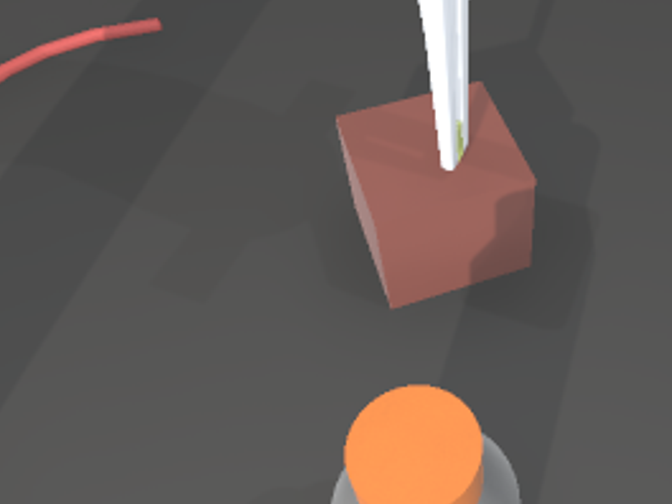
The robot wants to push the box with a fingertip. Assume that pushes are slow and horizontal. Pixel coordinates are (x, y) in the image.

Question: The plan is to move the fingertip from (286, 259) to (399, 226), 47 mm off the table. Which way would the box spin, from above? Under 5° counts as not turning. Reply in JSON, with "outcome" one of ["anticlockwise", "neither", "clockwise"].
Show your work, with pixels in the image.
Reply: In the image, it goes mostly right.
The center of mass is at (436, 194). Projected to the push's height, it's at (433, 160).
The push's line passes below the center of mass.
Pushing right, below the center of mass, turns it counterclockwise.
Answer: {"outcome": "anticlockwise"}
